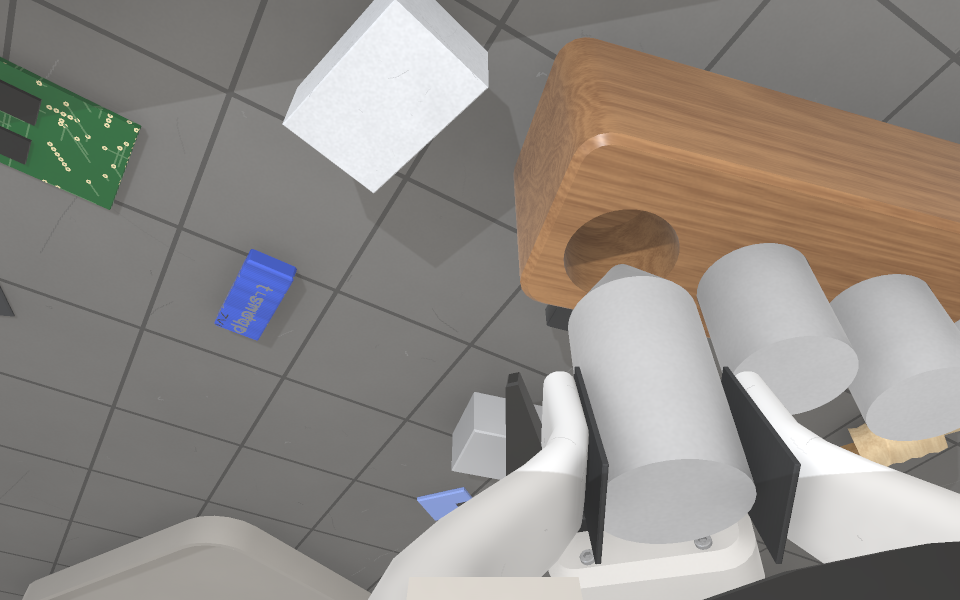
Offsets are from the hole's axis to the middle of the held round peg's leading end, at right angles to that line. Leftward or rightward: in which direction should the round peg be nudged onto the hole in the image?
Rightward
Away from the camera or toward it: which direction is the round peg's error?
Toward the camera.
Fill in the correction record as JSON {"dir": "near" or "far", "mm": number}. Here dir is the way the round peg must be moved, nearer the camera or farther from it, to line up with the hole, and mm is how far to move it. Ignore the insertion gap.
{"dir": "far", "mm": 2.1}
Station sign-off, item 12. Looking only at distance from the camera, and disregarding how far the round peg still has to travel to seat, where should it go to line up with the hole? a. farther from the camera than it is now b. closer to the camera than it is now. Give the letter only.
a
